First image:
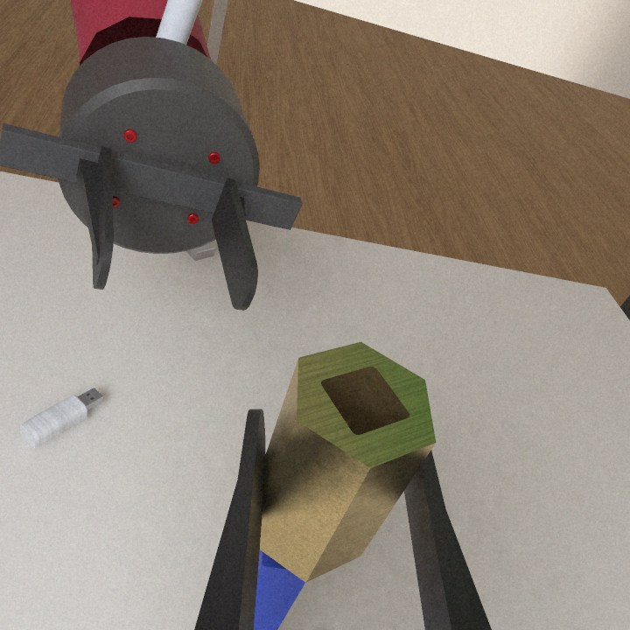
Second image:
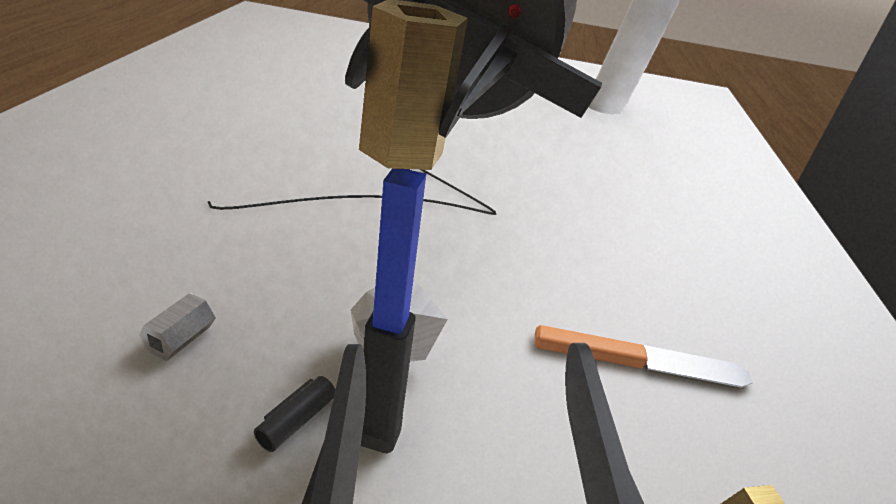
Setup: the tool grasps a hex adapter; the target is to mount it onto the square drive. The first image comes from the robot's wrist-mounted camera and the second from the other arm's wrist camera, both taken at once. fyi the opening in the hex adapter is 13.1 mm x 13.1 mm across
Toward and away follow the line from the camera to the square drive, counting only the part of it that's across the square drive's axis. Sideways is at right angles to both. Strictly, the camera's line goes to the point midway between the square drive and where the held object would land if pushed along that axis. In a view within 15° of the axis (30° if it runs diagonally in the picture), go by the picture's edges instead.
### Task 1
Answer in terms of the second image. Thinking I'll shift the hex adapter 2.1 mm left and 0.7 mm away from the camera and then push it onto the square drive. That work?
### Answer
Not yet. That move goes the wrong way. Tilt the hex adapter's top 3° left, pivoting on its lower end. Twist it 30° clockwise, as seen from its top. Move the hex adapter 2.1 mm right and 0.7 mm away from the camera. Then push it straight on.
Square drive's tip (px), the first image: [288, 544]
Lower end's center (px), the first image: [306, 519]
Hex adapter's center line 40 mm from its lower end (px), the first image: [355, 419]
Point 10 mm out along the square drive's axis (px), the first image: [299, 523]
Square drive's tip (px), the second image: [405, 177]
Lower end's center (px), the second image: [401, 152]
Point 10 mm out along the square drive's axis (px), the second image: [407, 151]
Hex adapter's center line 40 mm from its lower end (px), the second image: [418, 34]
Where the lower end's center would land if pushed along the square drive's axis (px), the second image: [399, 177]
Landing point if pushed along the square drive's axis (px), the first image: [295, 540]
